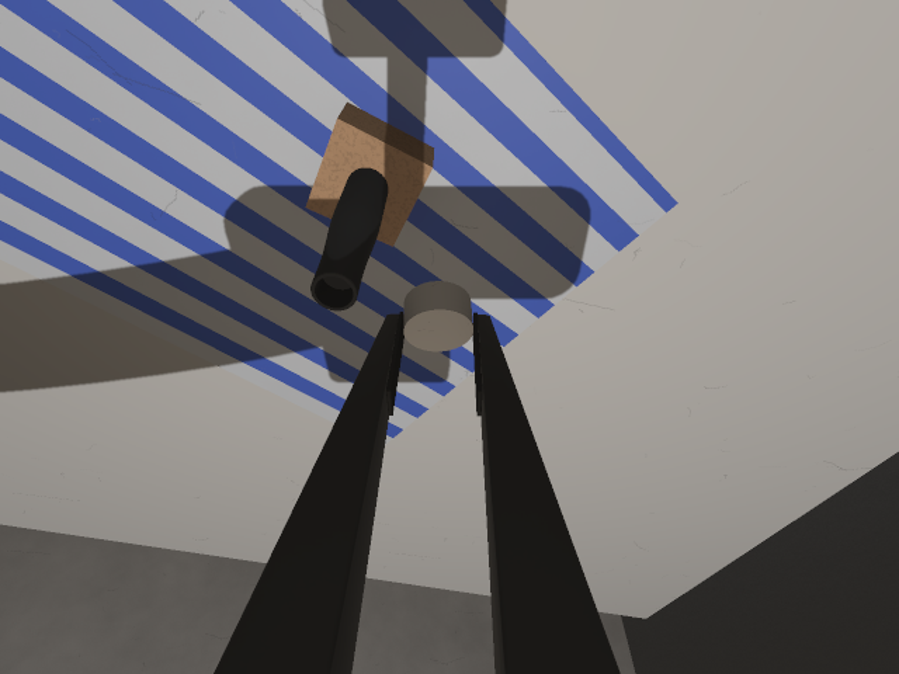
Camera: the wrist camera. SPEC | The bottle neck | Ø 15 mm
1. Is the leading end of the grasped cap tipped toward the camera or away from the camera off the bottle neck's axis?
Toward
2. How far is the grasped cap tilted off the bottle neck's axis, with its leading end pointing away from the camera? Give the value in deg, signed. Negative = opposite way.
-13.3
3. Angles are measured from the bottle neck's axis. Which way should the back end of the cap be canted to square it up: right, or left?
It should be canted left.
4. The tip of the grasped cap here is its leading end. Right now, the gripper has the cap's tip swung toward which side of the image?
Left
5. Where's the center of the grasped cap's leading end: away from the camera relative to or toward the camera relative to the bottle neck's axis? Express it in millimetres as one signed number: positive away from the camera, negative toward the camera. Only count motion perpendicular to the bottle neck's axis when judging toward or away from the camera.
-7.5
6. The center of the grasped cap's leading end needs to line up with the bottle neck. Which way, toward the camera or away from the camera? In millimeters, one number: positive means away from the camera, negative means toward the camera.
+7.5
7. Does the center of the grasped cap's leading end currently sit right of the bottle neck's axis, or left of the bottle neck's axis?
Right
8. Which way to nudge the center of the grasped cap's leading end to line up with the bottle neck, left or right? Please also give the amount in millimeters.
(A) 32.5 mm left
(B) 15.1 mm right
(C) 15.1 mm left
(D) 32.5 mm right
A
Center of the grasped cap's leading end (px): [437, 303]
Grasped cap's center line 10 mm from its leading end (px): [438, 328]
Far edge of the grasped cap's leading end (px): [430, 323]
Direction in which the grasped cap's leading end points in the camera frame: [-0.05, -0.81, 0.59]
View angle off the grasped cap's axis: 49.8 degrees
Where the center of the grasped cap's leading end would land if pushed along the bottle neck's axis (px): [437, 292]
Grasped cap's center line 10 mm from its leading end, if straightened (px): [437, 322]
